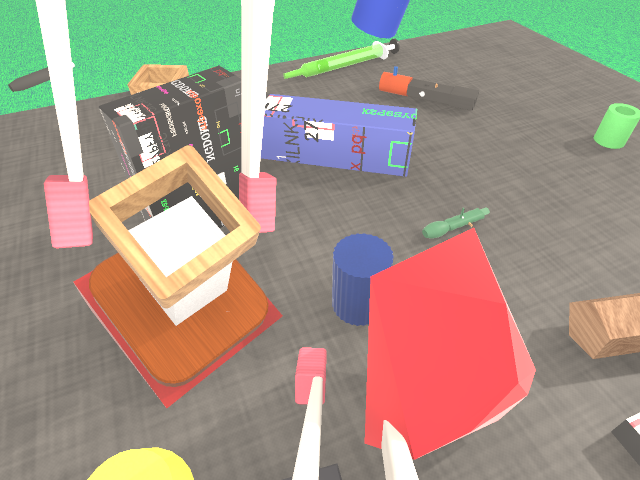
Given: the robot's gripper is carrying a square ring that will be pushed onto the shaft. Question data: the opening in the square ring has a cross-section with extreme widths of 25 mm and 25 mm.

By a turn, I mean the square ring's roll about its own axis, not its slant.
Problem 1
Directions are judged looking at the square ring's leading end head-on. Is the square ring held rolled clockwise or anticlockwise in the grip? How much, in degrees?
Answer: 29° clockwise
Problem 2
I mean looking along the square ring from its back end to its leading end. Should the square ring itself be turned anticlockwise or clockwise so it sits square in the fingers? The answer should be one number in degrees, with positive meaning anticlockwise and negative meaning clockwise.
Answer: -29
